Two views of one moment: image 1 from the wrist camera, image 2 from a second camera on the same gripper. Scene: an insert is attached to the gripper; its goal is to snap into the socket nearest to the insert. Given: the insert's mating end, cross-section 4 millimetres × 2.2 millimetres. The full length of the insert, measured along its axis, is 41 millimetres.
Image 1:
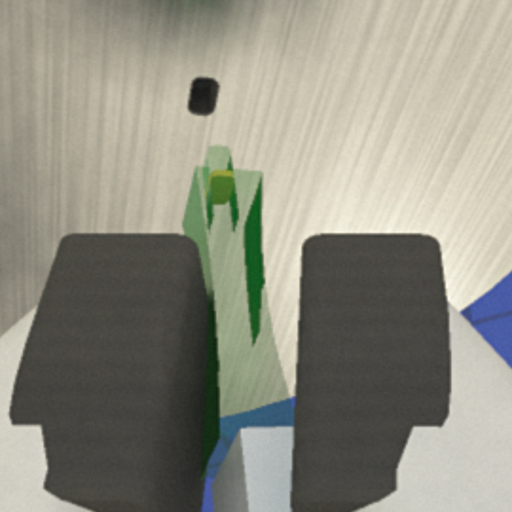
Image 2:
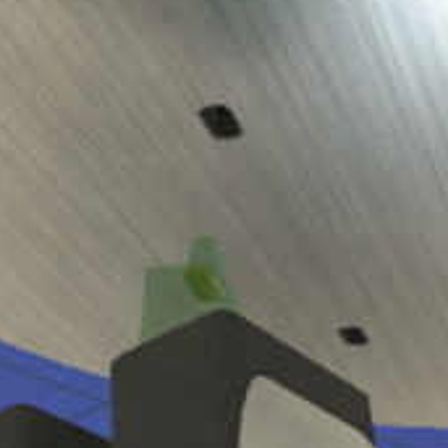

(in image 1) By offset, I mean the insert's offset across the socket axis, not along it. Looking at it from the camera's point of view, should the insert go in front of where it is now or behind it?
behind
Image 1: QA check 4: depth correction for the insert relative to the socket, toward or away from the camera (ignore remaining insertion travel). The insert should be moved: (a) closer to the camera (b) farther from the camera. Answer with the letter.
b
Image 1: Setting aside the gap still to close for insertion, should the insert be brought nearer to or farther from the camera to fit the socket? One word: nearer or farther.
farther
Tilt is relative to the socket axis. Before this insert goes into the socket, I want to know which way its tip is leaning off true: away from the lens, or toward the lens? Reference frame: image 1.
Toward the lens
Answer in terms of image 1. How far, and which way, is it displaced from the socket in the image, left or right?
0.7 mm right
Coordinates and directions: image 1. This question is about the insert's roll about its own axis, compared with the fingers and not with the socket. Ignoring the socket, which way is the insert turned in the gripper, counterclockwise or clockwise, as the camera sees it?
It's turned clockwise in the gripper.
